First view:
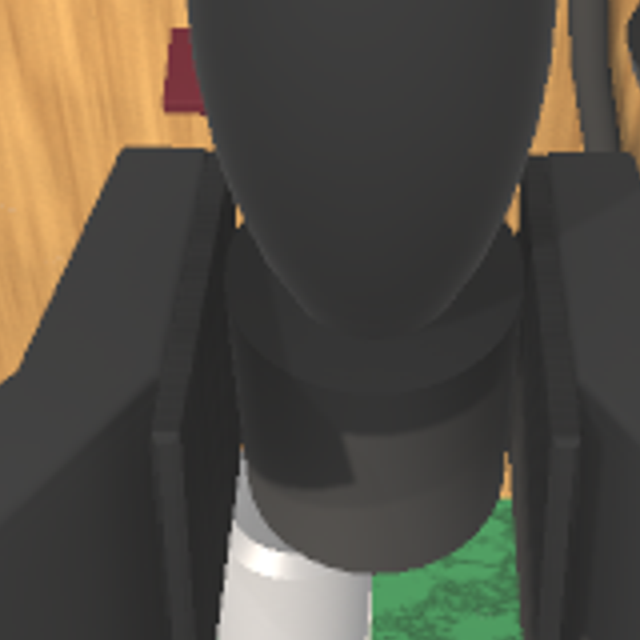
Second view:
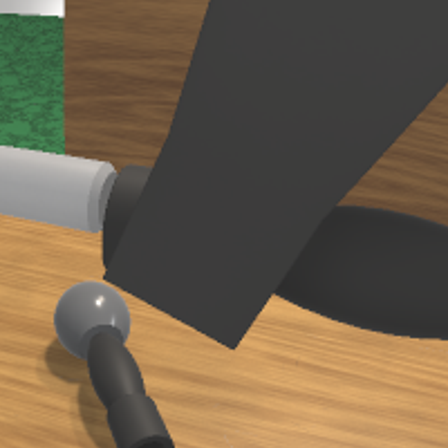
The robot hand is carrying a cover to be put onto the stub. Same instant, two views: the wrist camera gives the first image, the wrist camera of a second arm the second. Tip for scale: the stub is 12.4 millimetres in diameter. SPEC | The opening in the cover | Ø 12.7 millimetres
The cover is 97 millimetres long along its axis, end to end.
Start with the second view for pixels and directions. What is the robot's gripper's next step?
Tilt the cover's rear end 3 deg toward the camera, pivoting on its leading end. Move the cover 3 mm up in the image and 5 mm away from the camera. Then slide it straight on.
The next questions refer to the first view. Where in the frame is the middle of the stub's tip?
(294, 495)
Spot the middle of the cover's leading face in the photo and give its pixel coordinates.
(376, 463)
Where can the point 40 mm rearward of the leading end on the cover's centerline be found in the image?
(372, 57)
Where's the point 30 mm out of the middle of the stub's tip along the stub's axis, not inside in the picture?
(298, 233)
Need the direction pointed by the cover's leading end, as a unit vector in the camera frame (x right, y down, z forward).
[-0.01, 0.58, 0.81]
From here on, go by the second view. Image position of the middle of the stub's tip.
(109, 199)
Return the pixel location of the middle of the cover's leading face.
(120, 219)
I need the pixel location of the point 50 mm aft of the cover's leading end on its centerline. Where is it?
(428, 280)
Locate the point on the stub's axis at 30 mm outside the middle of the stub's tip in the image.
(282, 234)
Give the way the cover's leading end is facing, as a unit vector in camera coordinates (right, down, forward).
[-0.95, -0.21, 0.24]
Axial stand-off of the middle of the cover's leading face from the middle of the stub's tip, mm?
4 mm
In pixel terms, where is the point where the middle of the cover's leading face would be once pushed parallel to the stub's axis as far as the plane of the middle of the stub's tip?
(95, 214)
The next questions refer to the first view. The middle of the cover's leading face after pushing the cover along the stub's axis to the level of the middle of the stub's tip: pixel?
(373, 494)
